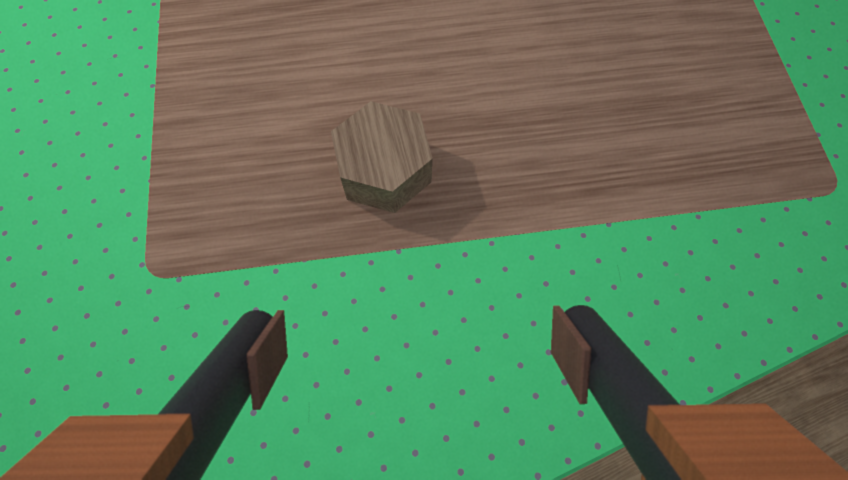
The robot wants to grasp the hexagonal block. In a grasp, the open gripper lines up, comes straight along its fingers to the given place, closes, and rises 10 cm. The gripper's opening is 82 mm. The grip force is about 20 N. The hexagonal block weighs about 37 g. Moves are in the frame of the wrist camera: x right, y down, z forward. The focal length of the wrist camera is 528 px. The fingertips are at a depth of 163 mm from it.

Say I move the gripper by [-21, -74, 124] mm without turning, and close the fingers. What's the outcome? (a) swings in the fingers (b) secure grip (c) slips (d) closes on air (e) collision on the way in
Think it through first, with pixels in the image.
Open fingertips: [307, 156] and [457, 154]
Their height above the table: 27 mm
Way in: clear.
The fingers overlap it by 7 mm from their tips.
Width at the pads: 52 mm
Once gripped, the pads press on it about 10° from head-on.
Weight: about 37 g
Center of mass: [382, 157]
The pads can hold that.
Answer: b
